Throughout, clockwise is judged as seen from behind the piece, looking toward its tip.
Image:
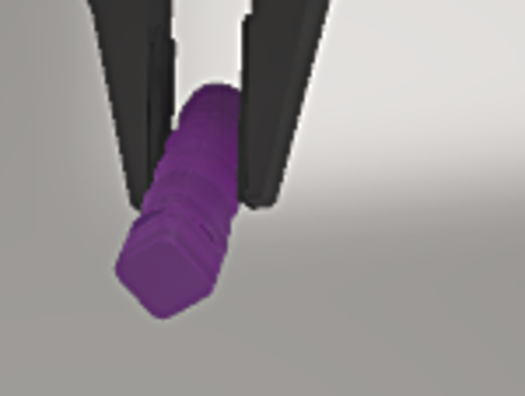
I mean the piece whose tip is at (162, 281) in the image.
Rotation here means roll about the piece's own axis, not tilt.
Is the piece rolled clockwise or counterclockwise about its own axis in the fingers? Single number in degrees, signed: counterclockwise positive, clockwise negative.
-26
